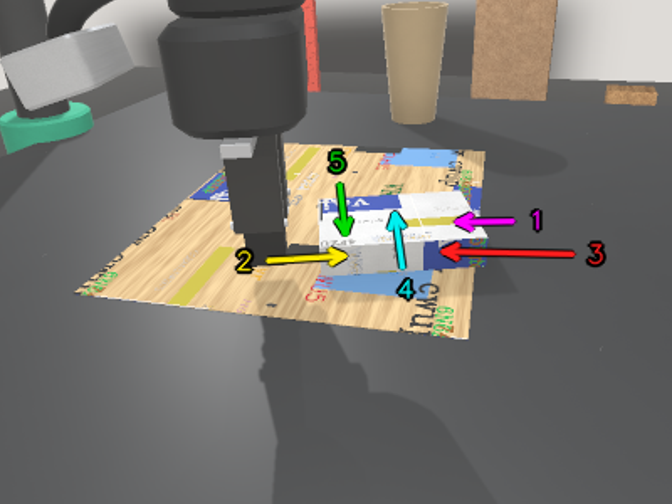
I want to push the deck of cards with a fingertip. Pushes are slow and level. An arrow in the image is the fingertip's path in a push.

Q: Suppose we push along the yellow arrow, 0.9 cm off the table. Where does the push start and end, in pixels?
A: From (268, 260) to (344, 256)

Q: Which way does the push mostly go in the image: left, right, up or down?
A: right

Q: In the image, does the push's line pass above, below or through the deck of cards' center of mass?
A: Below it

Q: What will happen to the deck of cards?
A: It slides, and turns counterclockwise by about 10° (seen from above).
